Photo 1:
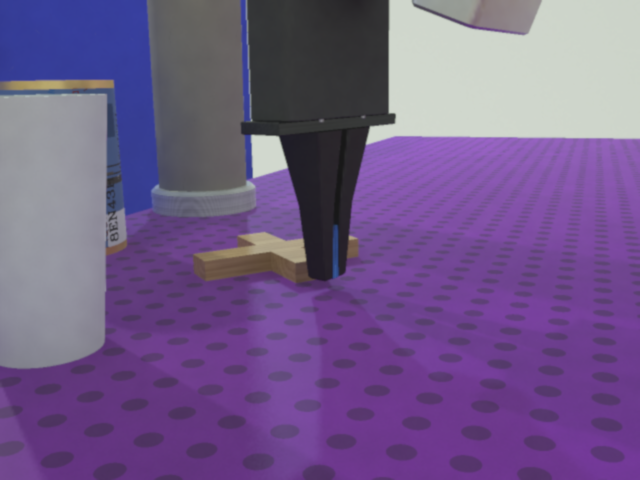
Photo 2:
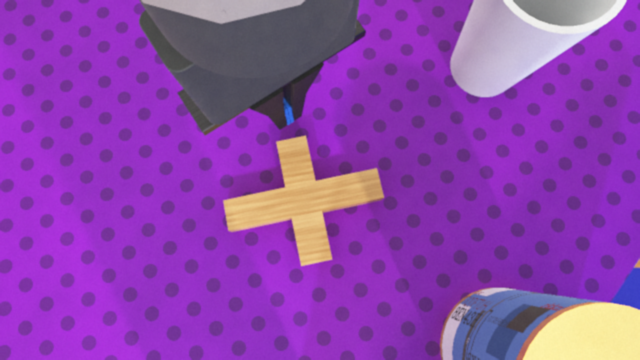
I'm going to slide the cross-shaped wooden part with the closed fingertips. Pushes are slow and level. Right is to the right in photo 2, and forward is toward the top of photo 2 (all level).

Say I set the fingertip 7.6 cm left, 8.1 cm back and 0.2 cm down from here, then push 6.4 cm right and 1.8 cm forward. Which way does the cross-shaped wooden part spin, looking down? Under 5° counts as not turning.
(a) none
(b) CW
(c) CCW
a
